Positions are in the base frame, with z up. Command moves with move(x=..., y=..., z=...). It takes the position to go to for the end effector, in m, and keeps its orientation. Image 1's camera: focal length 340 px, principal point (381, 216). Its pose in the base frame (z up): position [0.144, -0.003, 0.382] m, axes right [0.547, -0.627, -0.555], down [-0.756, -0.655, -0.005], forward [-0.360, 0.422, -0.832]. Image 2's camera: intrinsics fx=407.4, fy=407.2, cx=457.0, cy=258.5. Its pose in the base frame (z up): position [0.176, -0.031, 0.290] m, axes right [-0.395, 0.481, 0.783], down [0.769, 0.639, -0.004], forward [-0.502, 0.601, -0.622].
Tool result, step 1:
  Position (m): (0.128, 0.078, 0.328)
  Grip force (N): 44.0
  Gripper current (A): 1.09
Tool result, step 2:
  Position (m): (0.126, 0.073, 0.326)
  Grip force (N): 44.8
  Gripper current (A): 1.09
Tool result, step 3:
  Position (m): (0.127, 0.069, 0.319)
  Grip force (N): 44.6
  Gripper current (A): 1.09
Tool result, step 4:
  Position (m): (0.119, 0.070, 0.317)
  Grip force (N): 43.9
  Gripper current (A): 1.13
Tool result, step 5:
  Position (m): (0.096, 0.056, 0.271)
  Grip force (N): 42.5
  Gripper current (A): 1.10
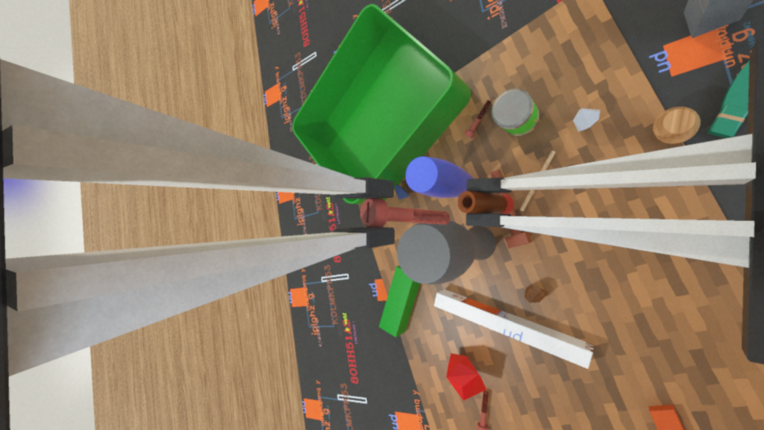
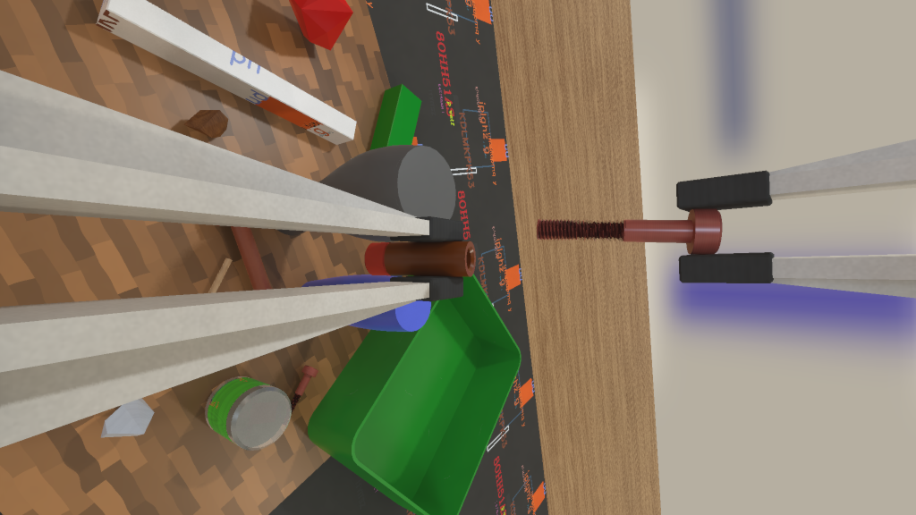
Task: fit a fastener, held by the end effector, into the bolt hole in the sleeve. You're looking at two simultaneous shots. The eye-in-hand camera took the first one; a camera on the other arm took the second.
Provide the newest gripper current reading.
1.10 A
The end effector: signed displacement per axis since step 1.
(-0.032, -0.022, -0.057)
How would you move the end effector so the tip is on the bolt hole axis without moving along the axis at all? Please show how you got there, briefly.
Now at (0.096, 0.056, 0.271)
Move by (0.003, 0.010, -0.002)
x: 0.096 + 0.003 = 0.099
y: 0.056 + 0.010 = 0.066
z: 0.271 - 0.002 = 0.269
=> move(x=0.099, y=0.066, z=0.269)
